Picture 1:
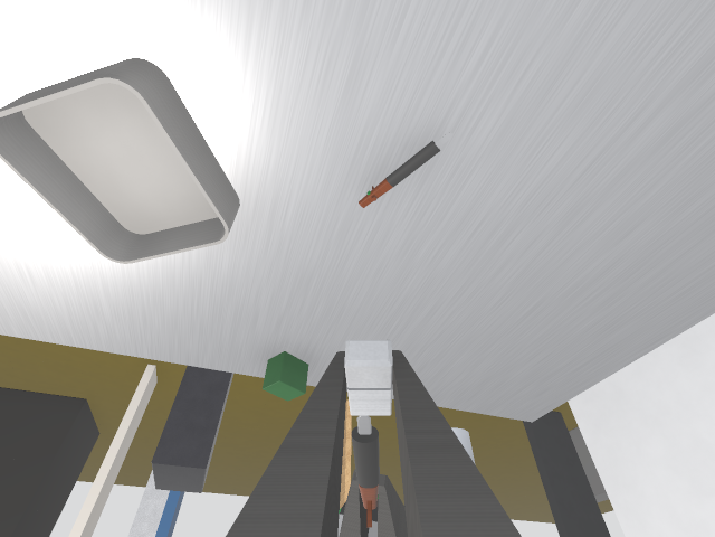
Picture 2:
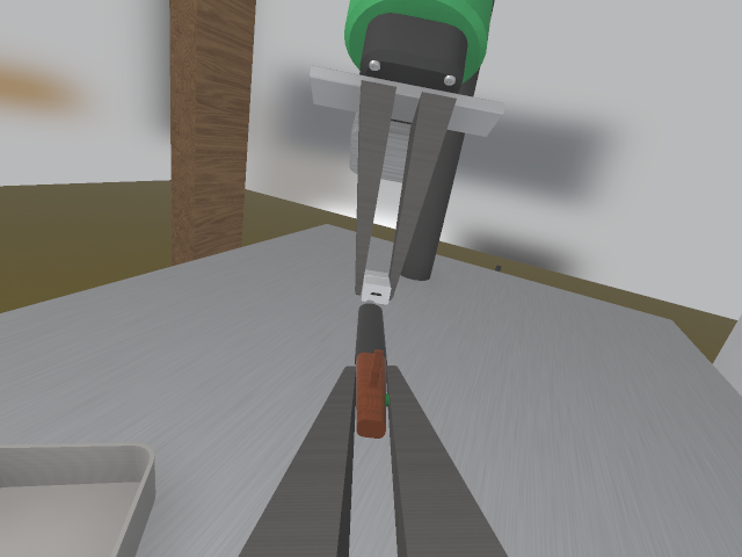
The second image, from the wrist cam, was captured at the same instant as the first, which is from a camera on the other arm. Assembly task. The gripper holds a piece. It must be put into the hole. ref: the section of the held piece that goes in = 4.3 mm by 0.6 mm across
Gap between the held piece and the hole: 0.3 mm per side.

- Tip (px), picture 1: (363, 415)
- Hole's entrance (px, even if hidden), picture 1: (370, 402)
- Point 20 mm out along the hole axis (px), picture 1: (372, 435)
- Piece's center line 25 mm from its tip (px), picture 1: (366, 451)
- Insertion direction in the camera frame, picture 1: [-0.05, -0.77, -0.64]
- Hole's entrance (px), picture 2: (376, 294)
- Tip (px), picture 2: (370, 300)
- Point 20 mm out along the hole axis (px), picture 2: (377, 311)
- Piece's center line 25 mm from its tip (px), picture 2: (370, 325)
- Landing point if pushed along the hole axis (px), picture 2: (370, 294)
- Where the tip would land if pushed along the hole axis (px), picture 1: (362, 401)
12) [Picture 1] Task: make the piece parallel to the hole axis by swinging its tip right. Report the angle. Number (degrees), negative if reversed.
0
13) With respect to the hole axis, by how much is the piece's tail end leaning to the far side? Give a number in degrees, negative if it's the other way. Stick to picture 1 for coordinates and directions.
0
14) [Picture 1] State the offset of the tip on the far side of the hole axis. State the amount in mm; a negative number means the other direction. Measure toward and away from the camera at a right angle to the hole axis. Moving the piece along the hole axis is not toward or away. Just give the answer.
0.5
